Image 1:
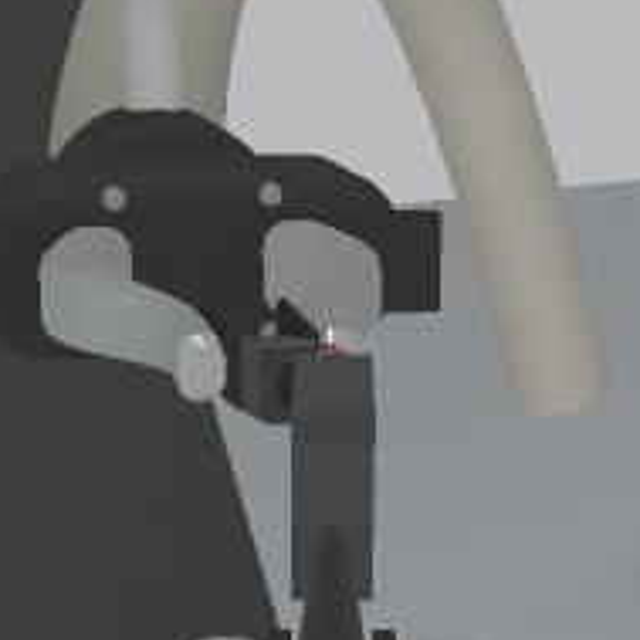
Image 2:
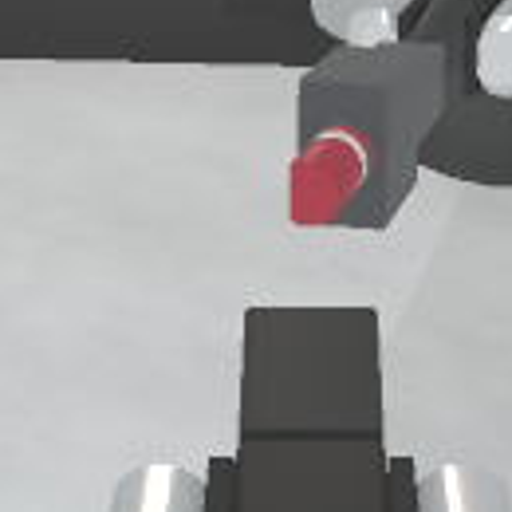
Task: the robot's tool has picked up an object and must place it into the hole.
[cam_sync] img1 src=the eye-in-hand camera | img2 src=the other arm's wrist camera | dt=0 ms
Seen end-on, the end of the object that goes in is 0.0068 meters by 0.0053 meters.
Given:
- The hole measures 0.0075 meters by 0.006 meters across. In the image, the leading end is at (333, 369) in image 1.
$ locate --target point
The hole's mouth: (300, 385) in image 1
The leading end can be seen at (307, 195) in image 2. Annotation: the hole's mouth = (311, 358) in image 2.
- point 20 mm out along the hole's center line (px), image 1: (328, 395)
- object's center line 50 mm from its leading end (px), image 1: (332, 522)
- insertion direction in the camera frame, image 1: [-0.23, -0.08, 0.97]
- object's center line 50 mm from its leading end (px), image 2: (397, 92)
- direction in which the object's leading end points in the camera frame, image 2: [-0.22, 0.26, -0.94]
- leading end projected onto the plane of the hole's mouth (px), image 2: (306, 323)
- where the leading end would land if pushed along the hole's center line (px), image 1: (302, 360)

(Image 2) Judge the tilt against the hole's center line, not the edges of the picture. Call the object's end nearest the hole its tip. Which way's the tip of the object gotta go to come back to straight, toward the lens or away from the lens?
Away

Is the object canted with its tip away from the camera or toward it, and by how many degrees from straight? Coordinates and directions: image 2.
Tip toward the camera, 16°

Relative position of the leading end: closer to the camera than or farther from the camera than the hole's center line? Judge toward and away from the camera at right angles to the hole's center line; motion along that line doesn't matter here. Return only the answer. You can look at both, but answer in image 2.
closer

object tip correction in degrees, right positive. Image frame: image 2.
13

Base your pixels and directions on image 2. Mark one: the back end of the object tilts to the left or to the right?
right
